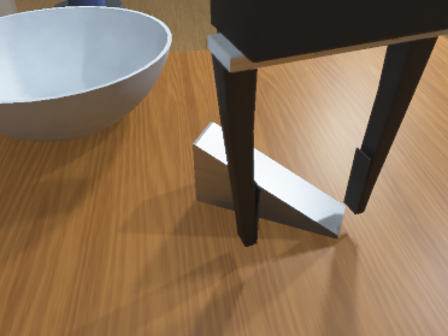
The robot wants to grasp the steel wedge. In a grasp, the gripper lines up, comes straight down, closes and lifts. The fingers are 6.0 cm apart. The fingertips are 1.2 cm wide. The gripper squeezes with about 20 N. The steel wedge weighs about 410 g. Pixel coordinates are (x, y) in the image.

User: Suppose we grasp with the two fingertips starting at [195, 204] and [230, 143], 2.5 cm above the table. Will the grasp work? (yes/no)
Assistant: yes
